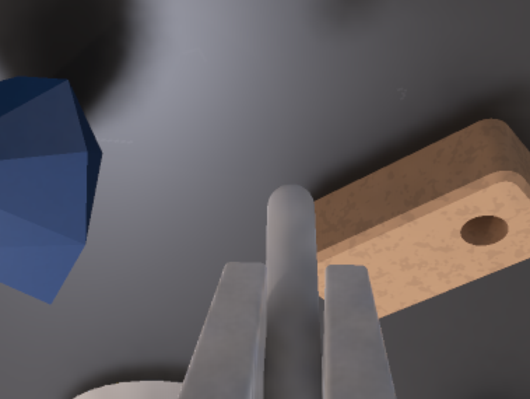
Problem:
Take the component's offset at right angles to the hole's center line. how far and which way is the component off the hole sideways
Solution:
25.6 mm left
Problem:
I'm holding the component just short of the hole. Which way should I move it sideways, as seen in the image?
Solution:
Right.
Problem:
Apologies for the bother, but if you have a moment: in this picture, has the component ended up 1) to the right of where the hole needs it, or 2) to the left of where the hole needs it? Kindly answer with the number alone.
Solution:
2
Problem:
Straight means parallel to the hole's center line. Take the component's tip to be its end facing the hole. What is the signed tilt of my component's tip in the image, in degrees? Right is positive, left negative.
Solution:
-2°
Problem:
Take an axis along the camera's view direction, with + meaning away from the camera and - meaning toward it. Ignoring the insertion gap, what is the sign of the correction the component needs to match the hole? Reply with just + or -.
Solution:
+
